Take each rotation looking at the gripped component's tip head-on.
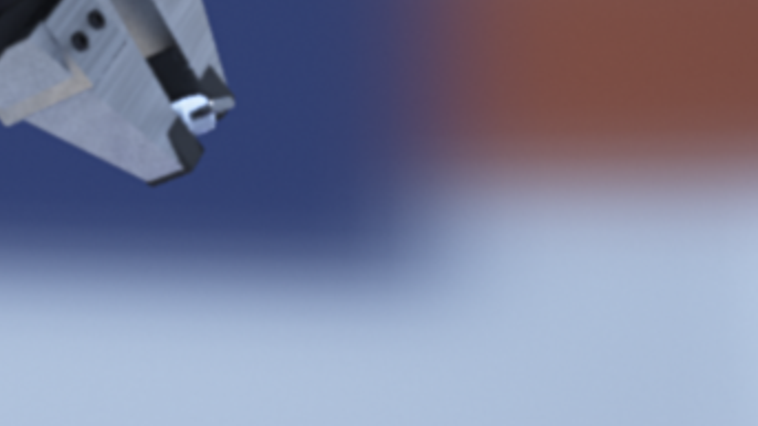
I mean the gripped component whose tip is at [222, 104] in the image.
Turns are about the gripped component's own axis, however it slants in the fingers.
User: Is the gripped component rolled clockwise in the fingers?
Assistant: Yes
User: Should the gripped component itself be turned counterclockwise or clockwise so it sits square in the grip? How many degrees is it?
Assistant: Counterclockwise, 28 deg
